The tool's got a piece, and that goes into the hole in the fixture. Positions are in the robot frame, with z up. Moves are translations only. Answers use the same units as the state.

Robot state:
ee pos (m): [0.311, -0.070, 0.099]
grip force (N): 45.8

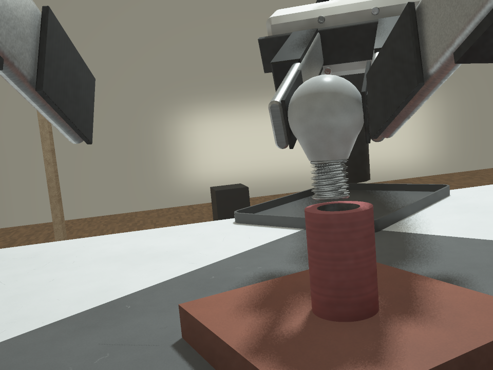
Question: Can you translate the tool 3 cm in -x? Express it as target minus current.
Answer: [-0.030, 0.000, 0.000]
